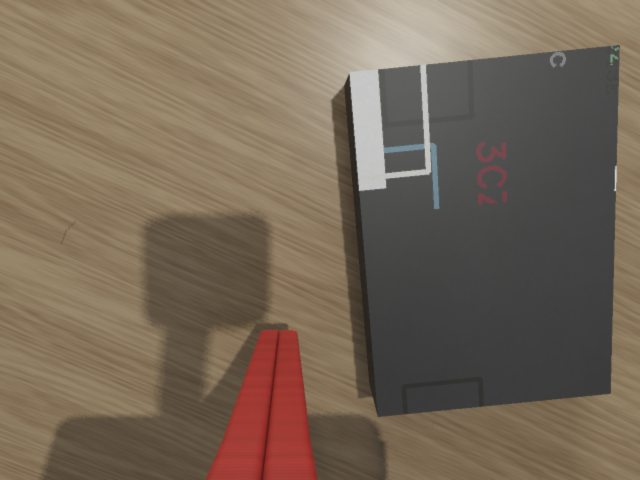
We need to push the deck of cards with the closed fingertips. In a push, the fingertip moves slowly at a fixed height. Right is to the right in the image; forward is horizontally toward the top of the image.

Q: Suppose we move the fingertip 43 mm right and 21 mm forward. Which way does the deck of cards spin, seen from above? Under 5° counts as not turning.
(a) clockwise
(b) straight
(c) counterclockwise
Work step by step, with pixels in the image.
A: The push goes from (279, 337) to (427, 268).
In the image, it goes mostly right.
The center of mass is at (476, 238). Projected to the push's height, it's at (484, 242).
The push's line passes through the center of mass.
Pushing right, through the center of mass, slides it with almost no turn.
Answer: b
